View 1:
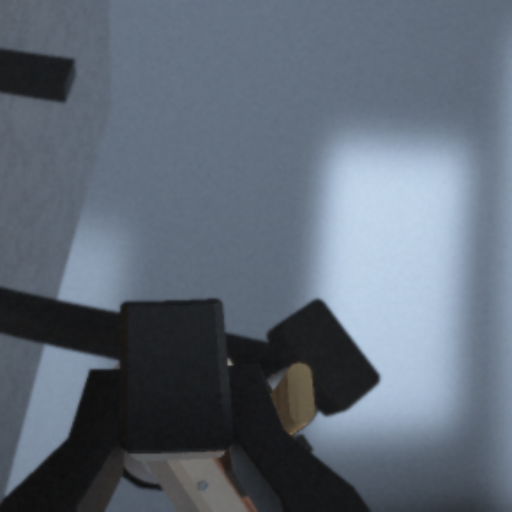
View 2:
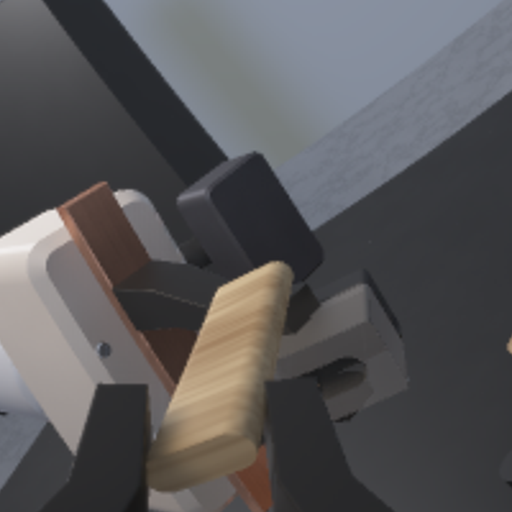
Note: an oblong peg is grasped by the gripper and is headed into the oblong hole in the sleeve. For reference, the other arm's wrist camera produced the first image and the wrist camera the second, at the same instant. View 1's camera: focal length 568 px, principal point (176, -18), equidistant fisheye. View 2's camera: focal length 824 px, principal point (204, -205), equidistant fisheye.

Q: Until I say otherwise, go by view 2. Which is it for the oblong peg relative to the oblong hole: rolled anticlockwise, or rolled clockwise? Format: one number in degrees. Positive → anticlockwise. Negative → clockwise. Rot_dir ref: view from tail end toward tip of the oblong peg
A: 3
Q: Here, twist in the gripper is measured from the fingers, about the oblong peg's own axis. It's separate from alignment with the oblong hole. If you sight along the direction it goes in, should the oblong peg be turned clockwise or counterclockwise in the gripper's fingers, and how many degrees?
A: Clockwise, 30 degrees
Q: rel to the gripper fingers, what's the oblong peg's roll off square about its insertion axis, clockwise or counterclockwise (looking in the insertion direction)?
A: counterclockwise
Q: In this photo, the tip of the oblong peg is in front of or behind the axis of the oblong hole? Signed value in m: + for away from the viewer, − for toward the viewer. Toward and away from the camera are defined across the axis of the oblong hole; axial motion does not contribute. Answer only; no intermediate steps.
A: -0.0278
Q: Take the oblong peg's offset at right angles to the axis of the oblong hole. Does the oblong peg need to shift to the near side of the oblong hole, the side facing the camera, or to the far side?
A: far
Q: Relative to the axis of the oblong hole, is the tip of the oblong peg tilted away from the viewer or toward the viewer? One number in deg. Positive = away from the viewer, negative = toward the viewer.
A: -1
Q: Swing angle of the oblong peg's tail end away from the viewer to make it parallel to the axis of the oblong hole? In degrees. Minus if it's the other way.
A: -1
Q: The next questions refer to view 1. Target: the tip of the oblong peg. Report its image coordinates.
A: (300, 392)
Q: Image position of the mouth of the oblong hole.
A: (175, 399)
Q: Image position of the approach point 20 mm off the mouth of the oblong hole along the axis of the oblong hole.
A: (176, 410)
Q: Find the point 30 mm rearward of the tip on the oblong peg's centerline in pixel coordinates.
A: (283, 411)
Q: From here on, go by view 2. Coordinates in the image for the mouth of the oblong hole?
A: (325, 383)
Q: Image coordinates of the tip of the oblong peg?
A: (253, 287)
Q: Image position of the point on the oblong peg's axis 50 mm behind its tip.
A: (217, 406)
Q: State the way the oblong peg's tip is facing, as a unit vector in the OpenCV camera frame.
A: [0.17, 0.17, 0.97]
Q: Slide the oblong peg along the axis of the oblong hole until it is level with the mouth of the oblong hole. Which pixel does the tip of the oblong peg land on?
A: (257, 272)
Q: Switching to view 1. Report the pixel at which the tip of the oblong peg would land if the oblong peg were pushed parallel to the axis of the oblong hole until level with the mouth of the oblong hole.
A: (307, 386)
